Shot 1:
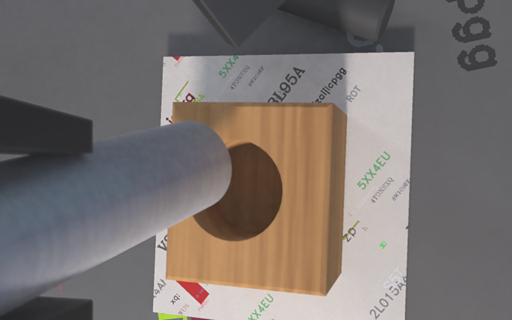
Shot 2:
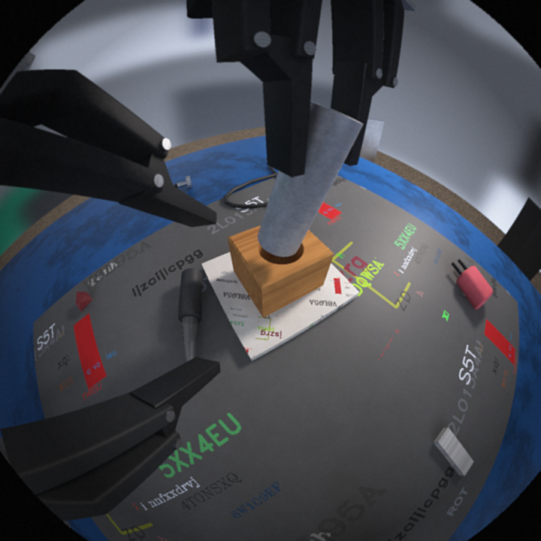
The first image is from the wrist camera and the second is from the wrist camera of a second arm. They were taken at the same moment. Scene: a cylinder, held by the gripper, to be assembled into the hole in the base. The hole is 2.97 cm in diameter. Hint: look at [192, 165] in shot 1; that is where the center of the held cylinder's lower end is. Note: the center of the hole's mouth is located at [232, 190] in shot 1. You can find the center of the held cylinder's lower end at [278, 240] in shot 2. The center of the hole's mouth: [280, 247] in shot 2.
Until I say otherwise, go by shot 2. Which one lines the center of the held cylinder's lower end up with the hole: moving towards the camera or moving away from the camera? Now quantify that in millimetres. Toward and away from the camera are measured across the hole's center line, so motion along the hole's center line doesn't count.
away, 10 mm
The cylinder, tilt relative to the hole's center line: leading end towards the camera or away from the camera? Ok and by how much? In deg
0 deg
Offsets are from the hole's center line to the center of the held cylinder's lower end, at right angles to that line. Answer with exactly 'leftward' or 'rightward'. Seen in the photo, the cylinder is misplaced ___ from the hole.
leftward
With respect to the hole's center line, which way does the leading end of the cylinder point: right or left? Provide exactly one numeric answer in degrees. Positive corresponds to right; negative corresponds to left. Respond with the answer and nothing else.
-15
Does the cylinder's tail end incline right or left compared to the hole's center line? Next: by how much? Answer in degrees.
right, 15 deg
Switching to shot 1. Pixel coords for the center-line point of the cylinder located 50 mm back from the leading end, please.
[48, 217]
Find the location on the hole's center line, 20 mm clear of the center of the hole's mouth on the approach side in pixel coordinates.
[207, 193]
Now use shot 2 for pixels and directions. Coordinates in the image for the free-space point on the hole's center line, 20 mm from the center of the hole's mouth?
[282, 222]
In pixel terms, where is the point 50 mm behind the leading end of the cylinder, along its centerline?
[313, 158]
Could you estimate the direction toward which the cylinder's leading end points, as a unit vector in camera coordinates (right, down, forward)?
[-0.29, 0.60, 0.75]
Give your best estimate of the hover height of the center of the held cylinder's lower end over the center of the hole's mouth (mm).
14 mm
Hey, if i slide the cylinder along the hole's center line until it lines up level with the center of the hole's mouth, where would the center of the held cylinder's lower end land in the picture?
[277, 258]
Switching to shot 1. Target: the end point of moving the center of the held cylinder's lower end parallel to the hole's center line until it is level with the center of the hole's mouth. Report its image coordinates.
[211, 165]
